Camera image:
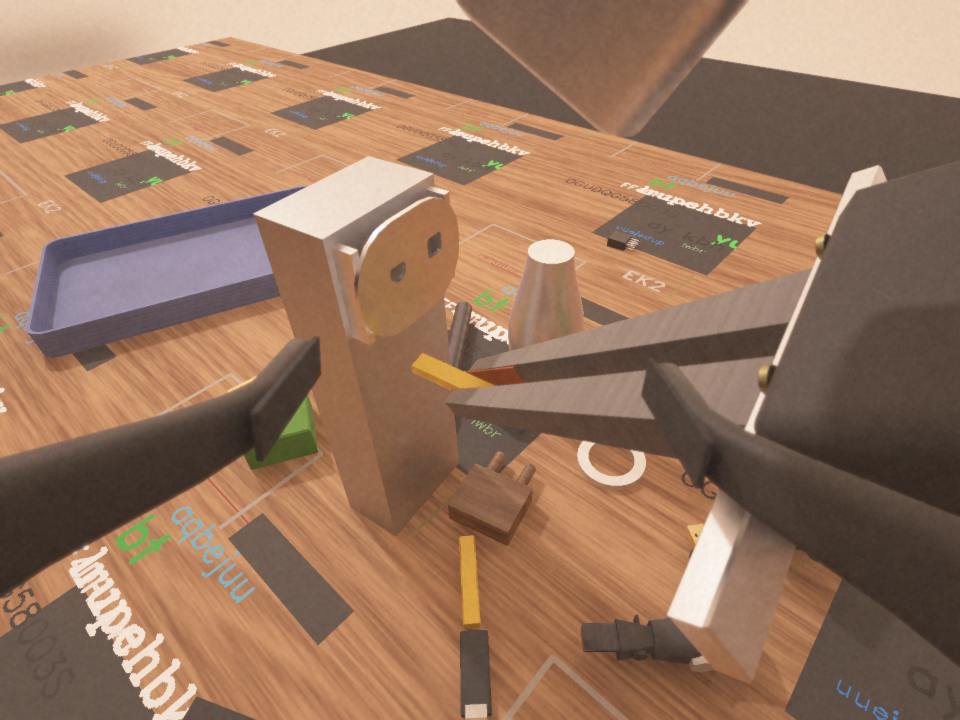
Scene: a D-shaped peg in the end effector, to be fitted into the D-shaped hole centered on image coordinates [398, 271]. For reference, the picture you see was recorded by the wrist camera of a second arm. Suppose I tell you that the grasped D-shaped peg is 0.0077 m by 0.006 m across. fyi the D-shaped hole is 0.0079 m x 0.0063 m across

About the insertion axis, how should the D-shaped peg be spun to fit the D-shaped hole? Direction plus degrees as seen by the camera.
CW 11°

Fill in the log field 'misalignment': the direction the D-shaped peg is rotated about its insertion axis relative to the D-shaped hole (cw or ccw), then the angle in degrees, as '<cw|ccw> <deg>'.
ccw 11

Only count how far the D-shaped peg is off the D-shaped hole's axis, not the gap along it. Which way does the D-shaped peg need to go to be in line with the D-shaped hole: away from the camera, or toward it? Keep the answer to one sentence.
It needs to go toward the camera.

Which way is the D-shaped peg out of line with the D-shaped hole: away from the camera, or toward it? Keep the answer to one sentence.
It is out of line away from the camera.

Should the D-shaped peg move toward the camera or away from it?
toward

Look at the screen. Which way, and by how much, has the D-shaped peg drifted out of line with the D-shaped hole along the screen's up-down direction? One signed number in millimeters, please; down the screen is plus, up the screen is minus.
+26.5 mm
